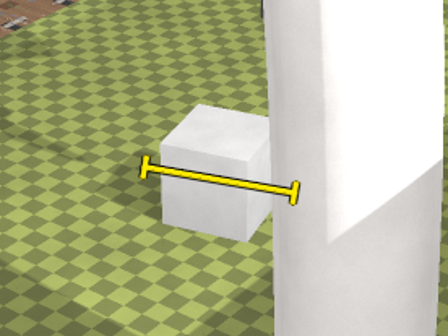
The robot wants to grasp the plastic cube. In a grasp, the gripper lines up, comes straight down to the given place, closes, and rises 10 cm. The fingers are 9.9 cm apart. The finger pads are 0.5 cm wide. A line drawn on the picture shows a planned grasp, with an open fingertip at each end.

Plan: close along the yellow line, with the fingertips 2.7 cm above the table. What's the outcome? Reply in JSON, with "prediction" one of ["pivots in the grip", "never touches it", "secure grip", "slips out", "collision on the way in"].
{"prediction": "secure grip"}
